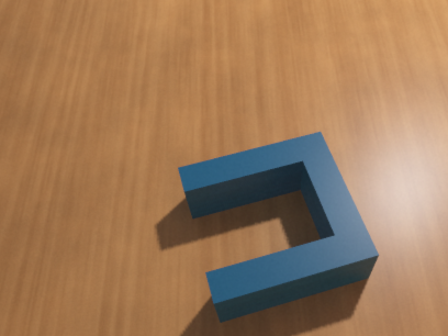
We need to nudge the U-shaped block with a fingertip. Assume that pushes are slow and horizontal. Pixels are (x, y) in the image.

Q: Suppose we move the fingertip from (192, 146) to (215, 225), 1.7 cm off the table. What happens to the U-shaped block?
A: It slides, and turns counterclockwise by about 30° (seen from above).

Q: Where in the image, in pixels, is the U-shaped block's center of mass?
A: (285, 218)

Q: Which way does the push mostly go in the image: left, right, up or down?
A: down
